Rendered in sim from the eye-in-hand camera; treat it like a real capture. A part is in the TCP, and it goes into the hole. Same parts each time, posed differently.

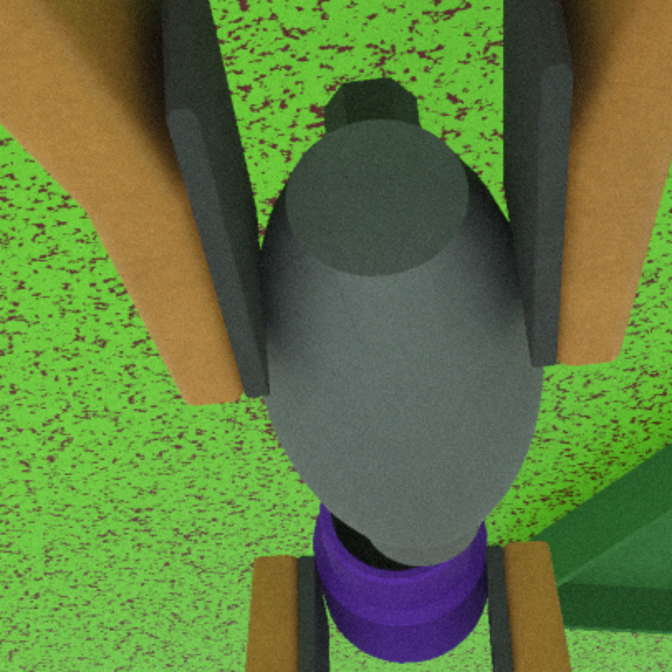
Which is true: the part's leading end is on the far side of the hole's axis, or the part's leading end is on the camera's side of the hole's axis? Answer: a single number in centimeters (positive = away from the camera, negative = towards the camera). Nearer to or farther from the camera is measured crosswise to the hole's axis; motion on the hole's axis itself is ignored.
-0.19

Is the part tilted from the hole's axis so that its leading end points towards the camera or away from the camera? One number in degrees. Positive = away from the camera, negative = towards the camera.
0

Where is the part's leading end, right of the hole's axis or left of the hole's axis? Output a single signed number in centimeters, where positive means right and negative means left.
0.27

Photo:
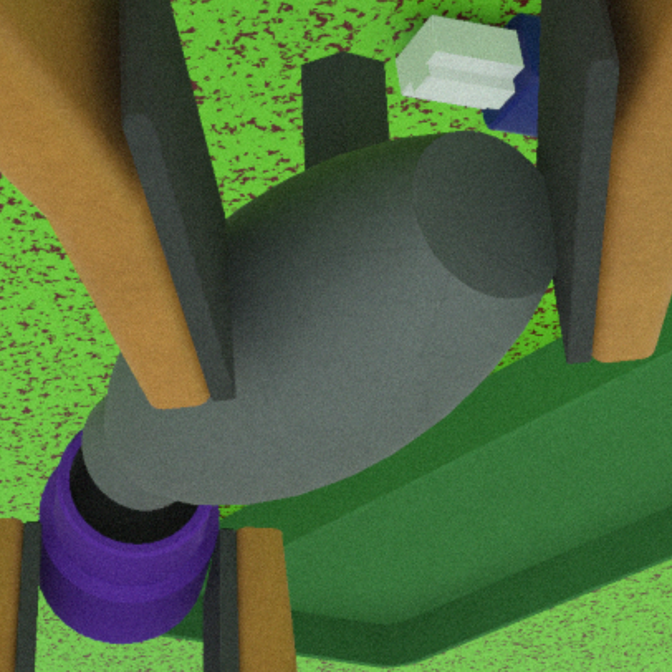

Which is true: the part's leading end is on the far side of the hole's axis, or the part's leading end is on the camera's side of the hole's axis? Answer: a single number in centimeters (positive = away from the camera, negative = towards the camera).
0.22

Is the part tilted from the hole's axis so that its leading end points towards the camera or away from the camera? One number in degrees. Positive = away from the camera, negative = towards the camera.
3

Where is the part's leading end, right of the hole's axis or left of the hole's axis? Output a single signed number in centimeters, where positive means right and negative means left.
-0.05

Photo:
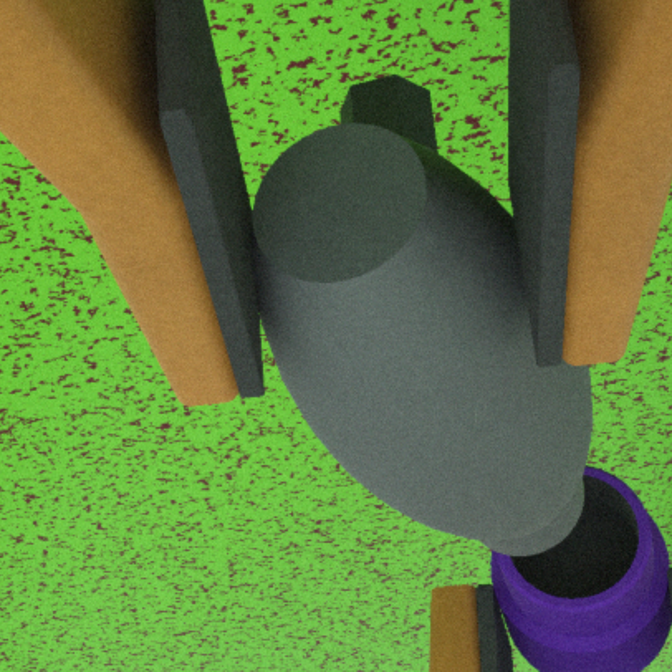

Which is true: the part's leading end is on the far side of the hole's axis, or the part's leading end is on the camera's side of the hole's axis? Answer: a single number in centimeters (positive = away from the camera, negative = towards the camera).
0.24

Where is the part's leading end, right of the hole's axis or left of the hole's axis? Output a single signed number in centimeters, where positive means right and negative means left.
-0.39
